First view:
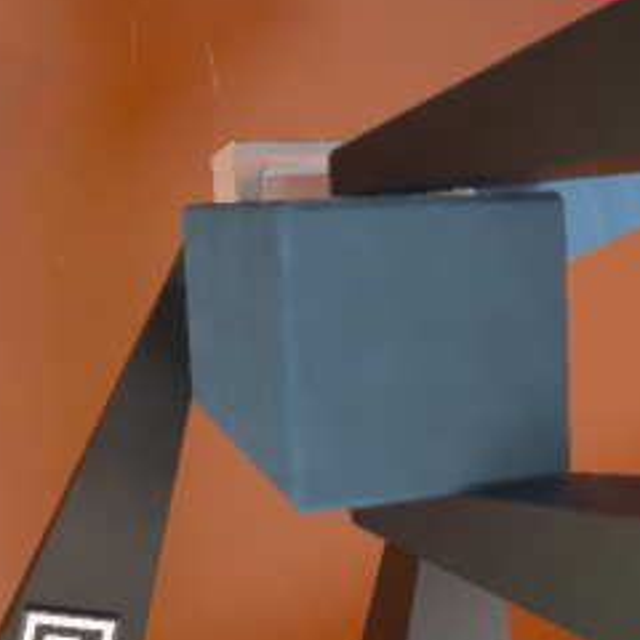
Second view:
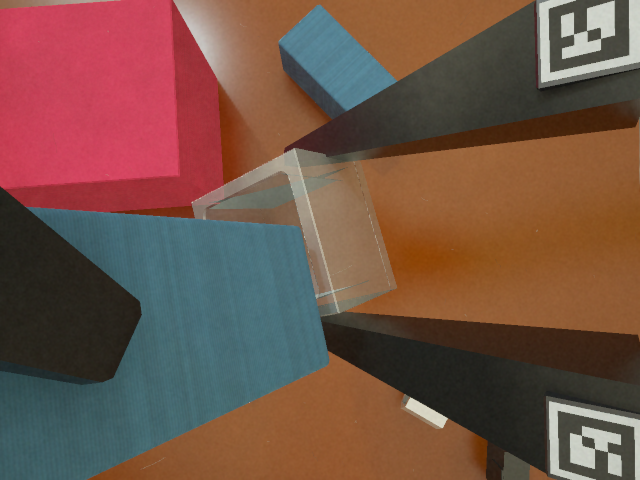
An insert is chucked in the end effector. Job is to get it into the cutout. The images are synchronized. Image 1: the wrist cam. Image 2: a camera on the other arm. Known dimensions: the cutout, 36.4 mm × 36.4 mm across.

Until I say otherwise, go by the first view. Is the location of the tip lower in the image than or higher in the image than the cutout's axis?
lower
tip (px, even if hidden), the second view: (265, 305)
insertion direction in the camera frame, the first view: [-0.29, -0.06, 0.96]
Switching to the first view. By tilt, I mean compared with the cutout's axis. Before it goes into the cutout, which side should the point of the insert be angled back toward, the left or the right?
It should be angled back toward the right.
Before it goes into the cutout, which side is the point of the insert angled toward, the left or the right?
It's angled toward the left.
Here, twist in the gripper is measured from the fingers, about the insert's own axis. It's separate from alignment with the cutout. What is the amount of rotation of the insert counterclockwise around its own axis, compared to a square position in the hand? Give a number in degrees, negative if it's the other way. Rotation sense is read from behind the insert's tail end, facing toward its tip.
0
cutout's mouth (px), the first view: (362, 261)
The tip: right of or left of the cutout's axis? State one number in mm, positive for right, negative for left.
-15.8
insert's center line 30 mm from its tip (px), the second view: (167, 323)
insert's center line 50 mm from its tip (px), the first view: (375, 328)
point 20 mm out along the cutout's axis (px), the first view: (389, 264)
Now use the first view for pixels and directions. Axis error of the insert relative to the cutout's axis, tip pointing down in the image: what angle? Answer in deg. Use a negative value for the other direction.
-1
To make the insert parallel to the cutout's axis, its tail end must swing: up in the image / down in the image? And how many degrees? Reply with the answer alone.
up, 1 deg
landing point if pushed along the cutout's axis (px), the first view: (279, 296)
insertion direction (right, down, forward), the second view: [0.55, -0.06, 0.83]
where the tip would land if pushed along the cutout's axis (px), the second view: (282, 299)
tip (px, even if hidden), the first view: (285, 299)
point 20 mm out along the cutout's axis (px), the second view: (201, 257)
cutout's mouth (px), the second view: (255, 250)
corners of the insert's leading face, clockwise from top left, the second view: (214, 261), (299, 230), (328, 360), (234, 372)
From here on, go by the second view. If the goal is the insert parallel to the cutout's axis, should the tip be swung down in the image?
no
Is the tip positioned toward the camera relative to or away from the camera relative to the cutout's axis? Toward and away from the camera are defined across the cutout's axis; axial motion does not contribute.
toward
